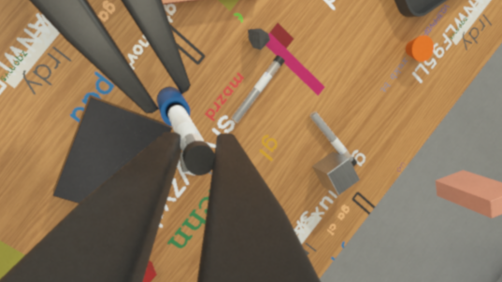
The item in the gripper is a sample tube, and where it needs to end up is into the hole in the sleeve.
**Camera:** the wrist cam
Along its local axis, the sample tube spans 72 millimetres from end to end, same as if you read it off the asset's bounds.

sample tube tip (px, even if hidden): (177,114)
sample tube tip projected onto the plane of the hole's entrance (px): (174,107)

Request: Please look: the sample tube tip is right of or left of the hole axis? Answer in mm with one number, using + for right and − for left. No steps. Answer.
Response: -0.6
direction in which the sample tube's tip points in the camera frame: [-0.19, -0.26, 0.95]

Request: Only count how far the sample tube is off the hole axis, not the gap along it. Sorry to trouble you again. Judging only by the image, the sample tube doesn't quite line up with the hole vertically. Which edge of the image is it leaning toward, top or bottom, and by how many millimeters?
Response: Top, 2.2 mm
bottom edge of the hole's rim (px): (175,121)
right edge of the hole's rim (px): (185,111)
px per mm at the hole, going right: 2.1

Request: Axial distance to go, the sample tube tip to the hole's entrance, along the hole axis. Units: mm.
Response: Can't tell exactly from nearly end-on: probably 11 to 35 mm. A look from the side would settle it.
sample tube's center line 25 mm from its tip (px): (183,126)
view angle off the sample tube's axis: 13°
